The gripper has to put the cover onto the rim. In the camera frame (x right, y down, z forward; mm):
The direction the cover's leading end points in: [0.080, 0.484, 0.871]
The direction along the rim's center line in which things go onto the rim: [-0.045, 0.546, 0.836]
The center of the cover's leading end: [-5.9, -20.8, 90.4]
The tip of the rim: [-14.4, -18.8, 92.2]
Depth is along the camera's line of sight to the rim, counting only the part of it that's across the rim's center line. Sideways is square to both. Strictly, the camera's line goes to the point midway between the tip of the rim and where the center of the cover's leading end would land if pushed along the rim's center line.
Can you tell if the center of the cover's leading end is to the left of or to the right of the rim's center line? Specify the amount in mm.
8 mm right
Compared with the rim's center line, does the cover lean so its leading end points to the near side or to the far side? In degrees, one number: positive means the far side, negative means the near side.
3
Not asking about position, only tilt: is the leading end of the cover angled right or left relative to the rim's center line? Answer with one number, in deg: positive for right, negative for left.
8
